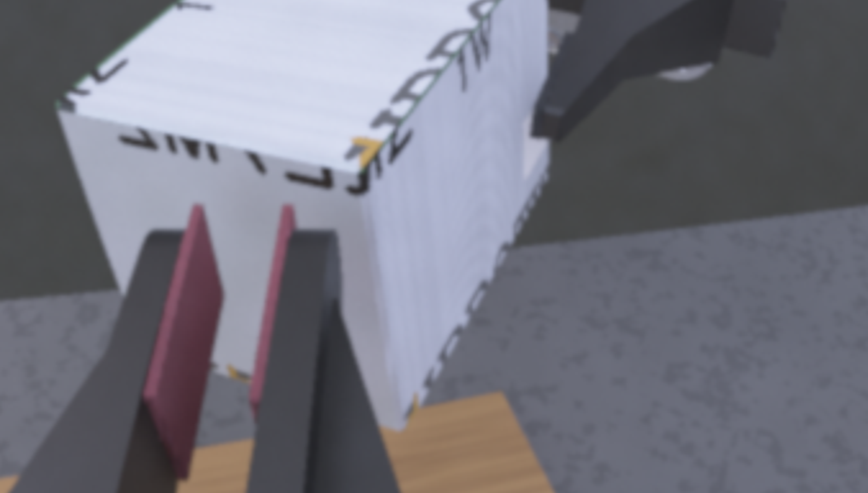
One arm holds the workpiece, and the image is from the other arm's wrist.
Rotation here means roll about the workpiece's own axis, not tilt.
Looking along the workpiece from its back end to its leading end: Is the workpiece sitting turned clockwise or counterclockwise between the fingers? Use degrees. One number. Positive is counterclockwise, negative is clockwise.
-7
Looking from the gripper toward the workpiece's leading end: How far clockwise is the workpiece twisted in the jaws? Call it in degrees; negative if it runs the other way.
7
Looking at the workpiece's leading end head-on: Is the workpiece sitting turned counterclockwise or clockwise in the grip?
Counterclockwise
